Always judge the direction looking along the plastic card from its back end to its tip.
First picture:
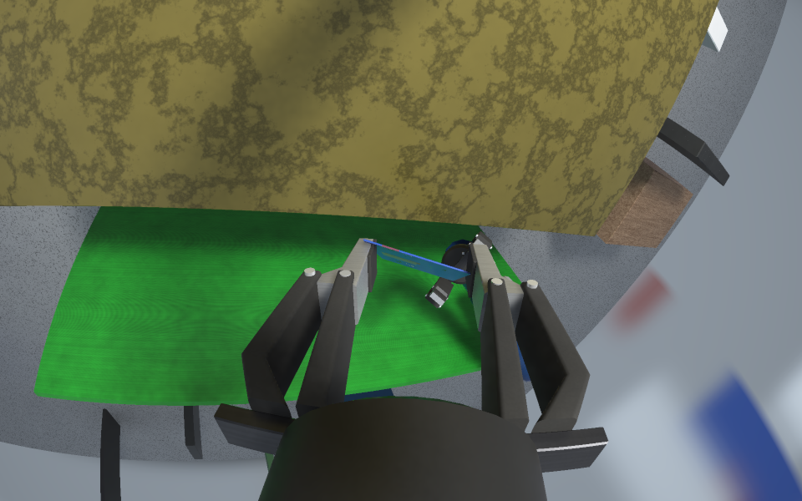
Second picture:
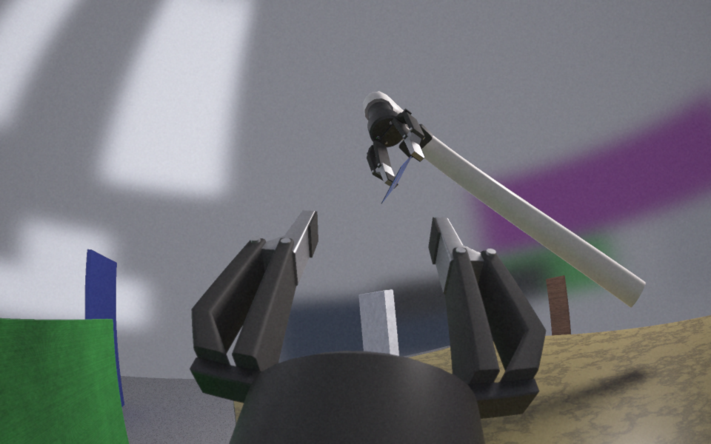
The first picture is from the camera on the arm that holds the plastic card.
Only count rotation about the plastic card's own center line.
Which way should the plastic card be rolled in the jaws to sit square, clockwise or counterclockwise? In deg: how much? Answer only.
14° counterclockwise
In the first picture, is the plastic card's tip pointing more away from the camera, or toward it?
Away
